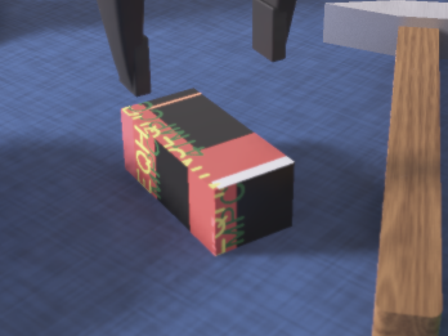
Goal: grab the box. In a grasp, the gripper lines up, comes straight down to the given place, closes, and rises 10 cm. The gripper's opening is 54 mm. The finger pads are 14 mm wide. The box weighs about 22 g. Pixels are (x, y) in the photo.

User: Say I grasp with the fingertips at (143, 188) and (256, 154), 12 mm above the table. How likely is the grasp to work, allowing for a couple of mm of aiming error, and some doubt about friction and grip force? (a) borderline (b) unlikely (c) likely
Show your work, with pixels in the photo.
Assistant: Way in: clear.
The fingers overlap it by 18 mm from their tips.
Width at the pads: 36 mm
Once gripped, the pads press on it head-on.
Weight: about 22 g
Center of mass: (203, 165), 1 mm horizontally from the middle of where it's gripped
The pads can hold that.
Answer: c
